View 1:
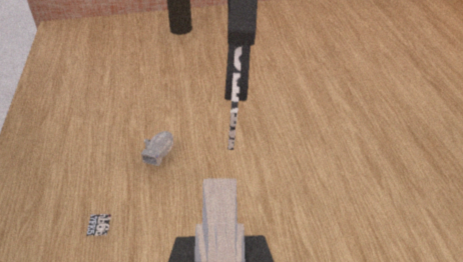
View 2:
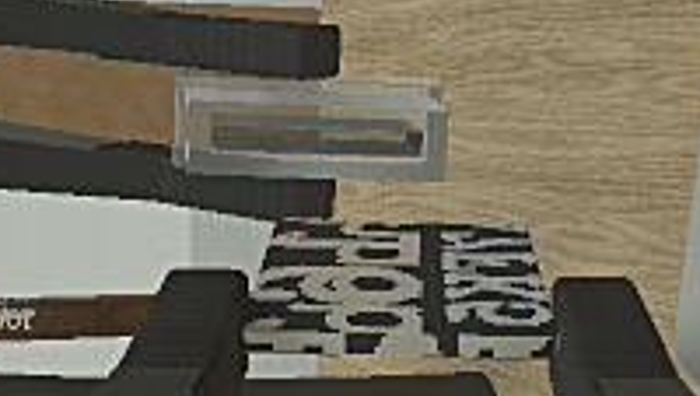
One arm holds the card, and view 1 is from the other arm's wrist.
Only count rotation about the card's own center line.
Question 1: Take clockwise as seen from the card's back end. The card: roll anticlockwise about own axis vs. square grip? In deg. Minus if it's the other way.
0
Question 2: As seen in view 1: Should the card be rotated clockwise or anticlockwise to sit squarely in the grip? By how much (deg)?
0 deg
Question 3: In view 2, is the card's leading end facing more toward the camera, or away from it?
Away
